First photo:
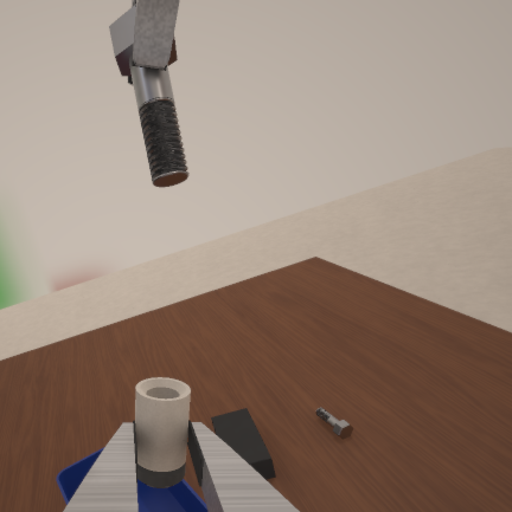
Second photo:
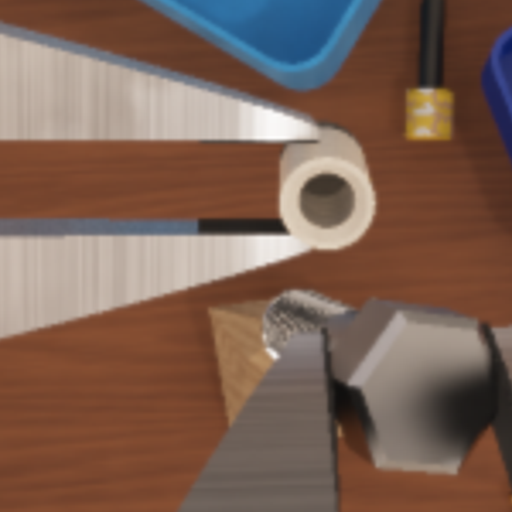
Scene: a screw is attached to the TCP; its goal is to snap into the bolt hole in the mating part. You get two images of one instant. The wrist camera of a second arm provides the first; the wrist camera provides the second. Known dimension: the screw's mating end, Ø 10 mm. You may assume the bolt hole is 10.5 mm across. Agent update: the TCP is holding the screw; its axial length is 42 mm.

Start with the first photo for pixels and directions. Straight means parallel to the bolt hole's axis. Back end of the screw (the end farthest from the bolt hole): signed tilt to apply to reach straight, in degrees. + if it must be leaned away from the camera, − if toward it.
-17°

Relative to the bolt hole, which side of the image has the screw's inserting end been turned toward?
Right

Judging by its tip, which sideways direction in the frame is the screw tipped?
Right

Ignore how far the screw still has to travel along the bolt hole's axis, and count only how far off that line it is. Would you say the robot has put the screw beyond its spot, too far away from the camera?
No

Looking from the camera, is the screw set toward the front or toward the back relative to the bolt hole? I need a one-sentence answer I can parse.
It is set toward the front.

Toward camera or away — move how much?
6.6 mm away from the camera.
